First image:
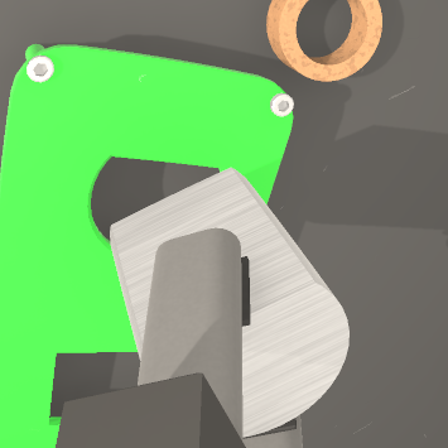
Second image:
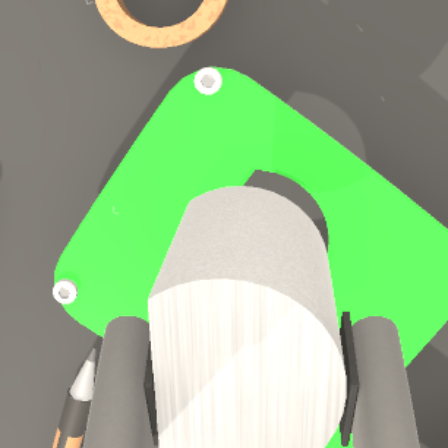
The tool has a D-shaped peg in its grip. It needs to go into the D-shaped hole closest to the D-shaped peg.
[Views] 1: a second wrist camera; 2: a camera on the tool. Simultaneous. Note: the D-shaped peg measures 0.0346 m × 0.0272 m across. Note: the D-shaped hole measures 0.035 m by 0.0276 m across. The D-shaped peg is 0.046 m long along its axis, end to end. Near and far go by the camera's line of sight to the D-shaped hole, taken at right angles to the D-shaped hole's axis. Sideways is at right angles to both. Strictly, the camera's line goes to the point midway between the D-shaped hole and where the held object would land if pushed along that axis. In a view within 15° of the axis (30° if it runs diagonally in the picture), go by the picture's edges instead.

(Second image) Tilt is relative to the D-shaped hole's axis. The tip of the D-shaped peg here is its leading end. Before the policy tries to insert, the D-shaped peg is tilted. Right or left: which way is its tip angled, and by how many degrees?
Right, 2 degrees

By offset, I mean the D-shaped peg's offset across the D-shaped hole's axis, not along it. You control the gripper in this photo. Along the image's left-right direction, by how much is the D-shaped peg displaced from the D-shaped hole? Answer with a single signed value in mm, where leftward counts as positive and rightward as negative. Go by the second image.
+3 mm

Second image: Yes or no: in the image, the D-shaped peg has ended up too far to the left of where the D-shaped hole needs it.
Yes

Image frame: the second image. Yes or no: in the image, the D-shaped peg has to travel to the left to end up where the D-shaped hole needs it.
No

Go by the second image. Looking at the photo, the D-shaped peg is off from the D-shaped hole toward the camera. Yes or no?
Yes

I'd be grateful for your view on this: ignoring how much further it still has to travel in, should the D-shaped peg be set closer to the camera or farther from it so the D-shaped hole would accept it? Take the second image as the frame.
farther

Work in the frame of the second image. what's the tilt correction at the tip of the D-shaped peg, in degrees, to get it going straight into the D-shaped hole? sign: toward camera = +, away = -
-3°

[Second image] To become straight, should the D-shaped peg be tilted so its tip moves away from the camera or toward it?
It should be tilted so its tip moves away from the camera.

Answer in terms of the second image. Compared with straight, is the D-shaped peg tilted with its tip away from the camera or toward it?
It's tilted with its tip toward the camera.

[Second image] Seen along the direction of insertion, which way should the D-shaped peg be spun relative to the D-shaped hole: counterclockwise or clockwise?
It should be spun clockwise.

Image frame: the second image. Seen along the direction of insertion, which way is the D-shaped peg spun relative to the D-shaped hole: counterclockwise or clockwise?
It's spun counterclockwise.

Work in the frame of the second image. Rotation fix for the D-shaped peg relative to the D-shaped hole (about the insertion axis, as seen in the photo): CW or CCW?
CW
